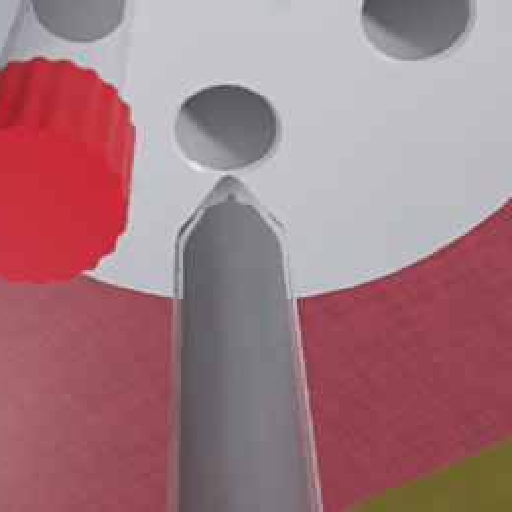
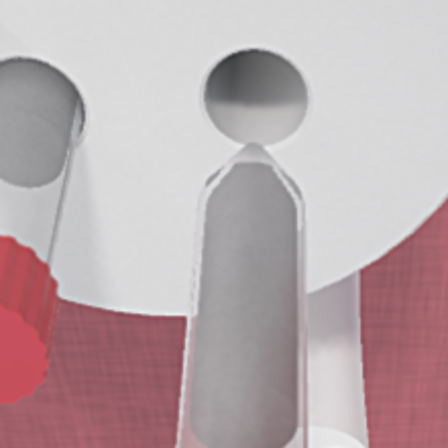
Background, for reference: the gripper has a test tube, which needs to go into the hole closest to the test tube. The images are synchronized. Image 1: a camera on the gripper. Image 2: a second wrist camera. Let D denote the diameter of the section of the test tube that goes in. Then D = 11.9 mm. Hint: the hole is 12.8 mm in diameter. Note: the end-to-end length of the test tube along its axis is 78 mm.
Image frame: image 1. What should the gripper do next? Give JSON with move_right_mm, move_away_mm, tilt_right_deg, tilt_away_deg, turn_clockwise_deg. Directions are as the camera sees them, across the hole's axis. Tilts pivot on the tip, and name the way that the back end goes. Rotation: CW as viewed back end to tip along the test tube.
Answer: {"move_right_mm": -0.1, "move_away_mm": 0.2, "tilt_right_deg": 0, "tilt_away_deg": 0, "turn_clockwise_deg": 0}
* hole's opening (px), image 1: [225, 131]
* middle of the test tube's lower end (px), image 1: [229, 186]
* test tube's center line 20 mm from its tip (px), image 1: [235, 313]
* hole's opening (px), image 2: [256, 102]
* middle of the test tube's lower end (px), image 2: [253, 154]
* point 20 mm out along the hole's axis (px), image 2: [253, 200]
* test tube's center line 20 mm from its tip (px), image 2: [249, 262]
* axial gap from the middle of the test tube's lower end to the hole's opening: 11 mm
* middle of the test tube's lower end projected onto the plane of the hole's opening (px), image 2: [255, 100]
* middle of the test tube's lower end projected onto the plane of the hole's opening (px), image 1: [226, 130]
